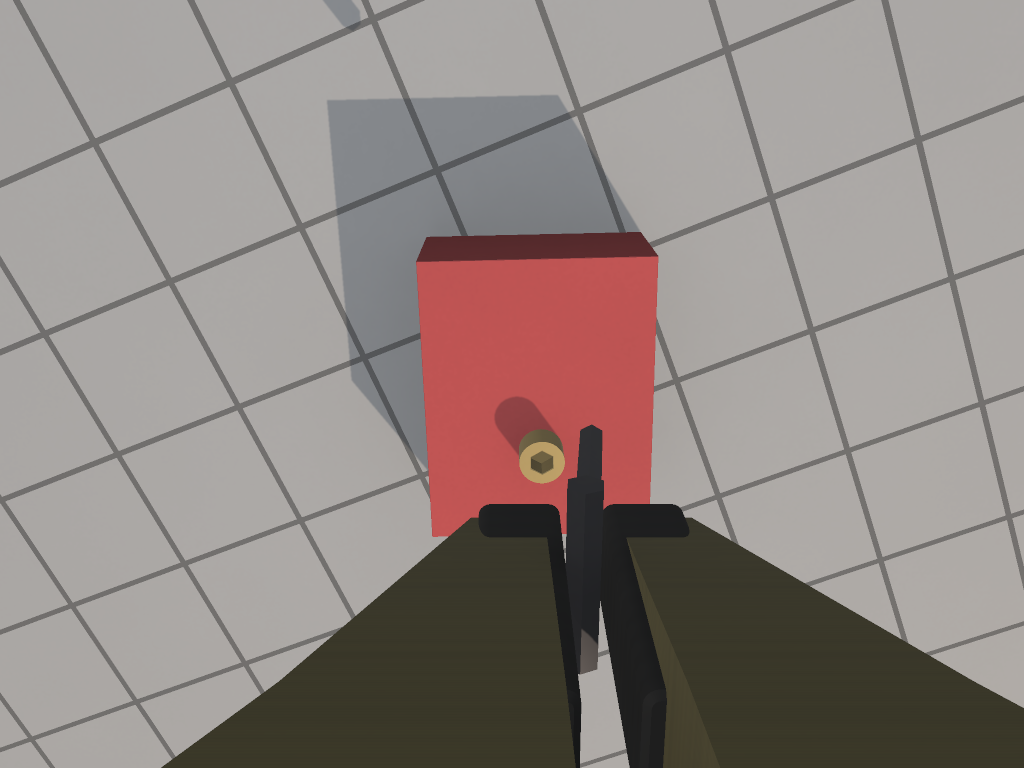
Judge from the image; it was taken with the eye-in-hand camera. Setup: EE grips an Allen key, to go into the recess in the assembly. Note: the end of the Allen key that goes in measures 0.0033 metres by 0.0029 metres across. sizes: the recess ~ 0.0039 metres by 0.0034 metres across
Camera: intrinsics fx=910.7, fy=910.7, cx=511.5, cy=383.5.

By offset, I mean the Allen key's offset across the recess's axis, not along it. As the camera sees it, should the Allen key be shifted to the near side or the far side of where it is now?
the far side
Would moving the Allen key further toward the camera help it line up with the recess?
No
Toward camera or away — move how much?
12.2 mm away from the camera.
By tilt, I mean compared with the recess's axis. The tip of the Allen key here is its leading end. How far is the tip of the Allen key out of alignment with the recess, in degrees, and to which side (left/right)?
6 degrees, right
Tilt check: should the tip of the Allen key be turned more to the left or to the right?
left
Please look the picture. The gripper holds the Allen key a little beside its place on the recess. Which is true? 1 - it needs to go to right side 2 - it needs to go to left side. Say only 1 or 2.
2
